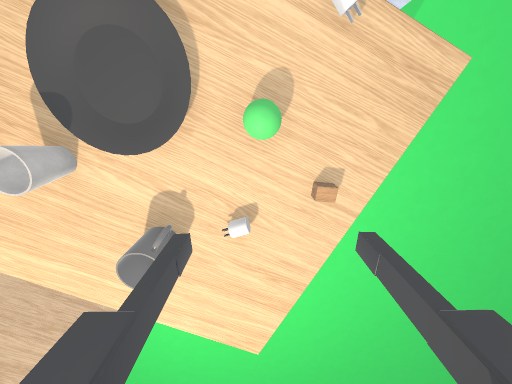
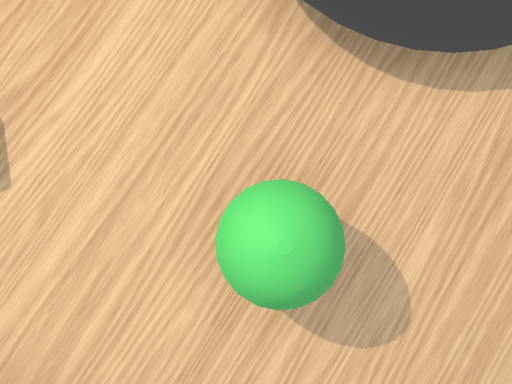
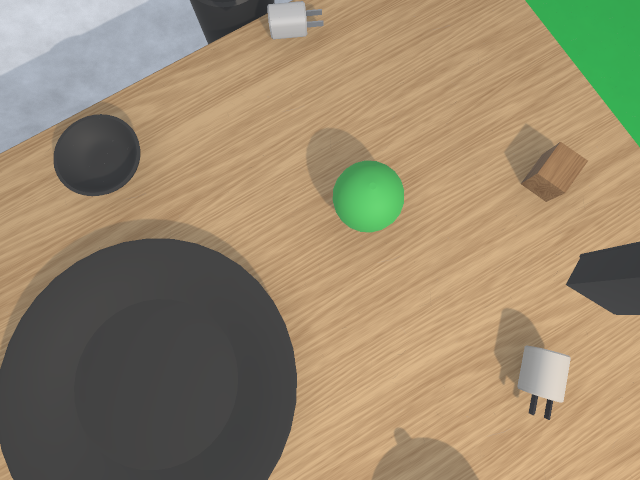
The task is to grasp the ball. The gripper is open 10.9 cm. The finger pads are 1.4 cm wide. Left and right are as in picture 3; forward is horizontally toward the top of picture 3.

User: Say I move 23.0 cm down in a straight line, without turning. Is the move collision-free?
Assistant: Yes
